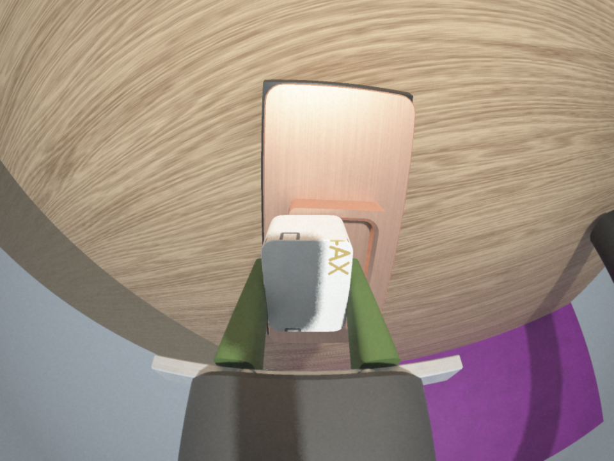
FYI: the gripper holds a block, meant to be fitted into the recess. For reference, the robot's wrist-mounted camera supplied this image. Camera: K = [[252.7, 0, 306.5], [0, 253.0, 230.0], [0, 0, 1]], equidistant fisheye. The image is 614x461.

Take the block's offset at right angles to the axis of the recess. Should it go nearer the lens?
No

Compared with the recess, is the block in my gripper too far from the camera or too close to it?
It's too close to the camera.

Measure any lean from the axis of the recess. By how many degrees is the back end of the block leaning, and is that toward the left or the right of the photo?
2°, toward the left.

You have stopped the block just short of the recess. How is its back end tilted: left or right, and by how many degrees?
Left, 2°

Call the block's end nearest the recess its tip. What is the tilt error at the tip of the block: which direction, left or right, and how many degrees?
Right, 2°

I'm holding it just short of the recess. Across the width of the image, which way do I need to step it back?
To the right.

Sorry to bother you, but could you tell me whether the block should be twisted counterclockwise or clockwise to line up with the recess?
Clockwise

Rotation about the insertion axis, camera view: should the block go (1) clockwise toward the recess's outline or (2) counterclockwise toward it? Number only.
1
